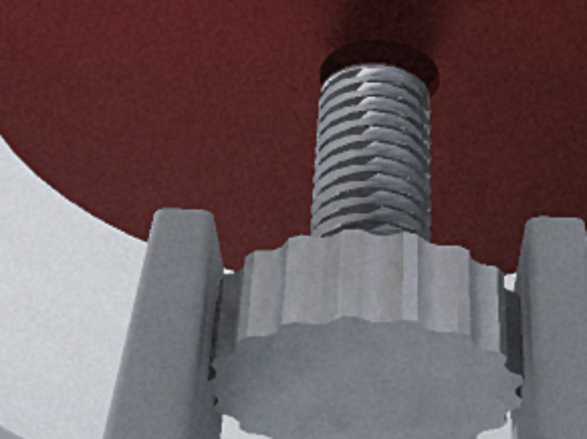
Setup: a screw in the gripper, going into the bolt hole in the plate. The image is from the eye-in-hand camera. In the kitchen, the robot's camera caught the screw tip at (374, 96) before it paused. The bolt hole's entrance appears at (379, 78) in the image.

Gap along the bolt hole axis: 2.2 mm
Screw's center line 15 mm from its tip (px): (370, 238)
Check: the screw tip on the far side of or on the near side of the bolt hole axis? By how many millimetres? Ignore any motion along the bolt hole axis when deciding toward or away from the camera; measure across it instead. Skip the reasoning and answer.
0.2 mm to the near side
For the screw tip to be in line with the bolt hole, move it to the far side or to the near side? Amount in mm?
0.2 mm to the far side
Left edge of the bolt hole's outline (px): (319, 74)
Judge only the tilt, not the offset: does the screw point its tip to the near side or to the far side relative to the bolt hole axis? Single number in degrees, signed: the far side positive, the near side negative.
4
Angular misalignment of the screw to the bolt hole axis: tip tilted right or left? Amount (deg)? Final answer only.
1° left
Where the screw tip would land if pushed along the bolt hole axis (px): (375, 77)
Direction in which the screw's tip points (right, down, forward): [0.01, -0.84, 0.55]
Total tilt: 4°
